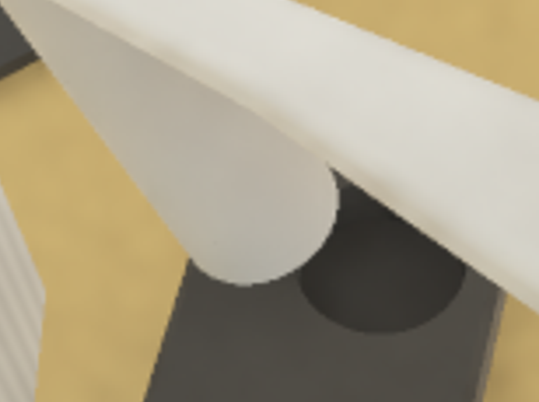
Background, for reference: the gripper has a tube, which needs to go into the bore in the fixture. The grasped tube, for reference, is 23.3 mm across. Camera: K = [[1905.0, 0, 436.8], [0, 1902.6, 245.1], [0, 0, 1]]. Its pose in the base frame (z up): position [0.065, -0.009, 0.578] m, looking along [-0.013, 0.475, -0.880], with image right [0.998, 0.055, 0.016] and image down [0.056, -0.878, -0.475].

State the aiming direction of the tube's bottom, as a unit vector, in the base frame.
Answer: [0.26, 0.00, -0.97]
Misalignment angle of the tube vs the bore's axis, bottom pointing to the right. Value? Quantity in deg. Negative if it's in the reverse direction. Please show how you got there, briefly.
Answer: Bottom at (259, 211)
30 mm back along its center line: (183, 96)
If it were straight, that would be at (243, 96)
The difference has a component of 60.2 px to the left
At about 7.84 px/mm, that's 60.2 / 7.84 = 7.7 mm
Its tail end leans asin(7.7 / 30) = 15° that way, so its bottom points to the right
Final answer: 15
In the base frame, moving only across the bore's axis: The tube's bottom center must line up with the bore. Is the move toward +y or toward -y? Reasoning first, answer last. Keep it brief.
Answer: Move to the right ≈ 17.0 mm, along [0.99, 0.15, 0.00]
Move further from the camera ≈ -1.7 mm, along [-0.15, 0.99, 0.00]
y: 17.0 × 0.15 + -1.7 × 0.99 = 0.9 mm
Final answer: +y
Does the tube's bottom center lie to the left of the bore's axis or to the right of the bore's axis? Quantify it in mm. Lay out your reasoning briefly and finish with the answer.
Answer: Bottom at (259, 211), bore at (380, 255)
Gap along the axis ≈ 13.1 mm
Pushed straight in, it lands at (265, 254)
Its miss has a component of 115.3 px to the left
Scale that way ≈ 6.77 px/mm
Offset = 115.3 / 6.77 = 17.0 mm
Final answer: Left, 17.0 mm
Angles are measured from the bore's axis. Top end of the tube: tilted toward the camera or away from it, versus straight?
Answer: Away
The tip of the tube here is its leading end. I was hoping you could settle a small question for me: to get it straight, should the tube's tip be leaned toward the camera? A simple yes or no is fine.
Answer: No
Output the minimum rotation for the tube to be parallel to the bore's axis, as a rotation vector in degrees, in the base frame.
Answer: [0, 15, 0]
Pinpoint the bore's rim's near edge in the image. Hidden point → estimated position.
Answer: (388, 334)
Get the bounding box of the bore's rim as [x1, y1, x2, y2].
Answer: [294, 180, 467, 334]
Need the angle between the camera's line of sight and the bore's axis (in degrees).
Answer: 28°
